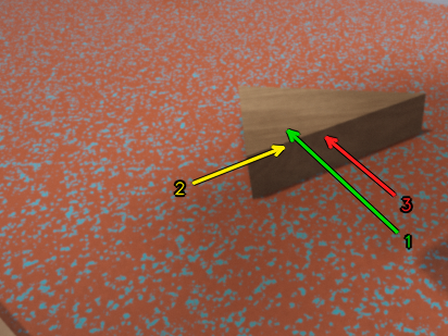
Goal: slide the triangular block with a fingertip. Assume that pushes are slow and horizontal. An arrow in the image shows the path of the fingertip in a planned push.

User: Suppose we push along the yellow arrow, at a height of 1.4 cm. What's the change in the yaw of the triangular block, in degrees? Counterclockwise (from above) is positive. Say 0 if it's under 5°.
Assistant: 23
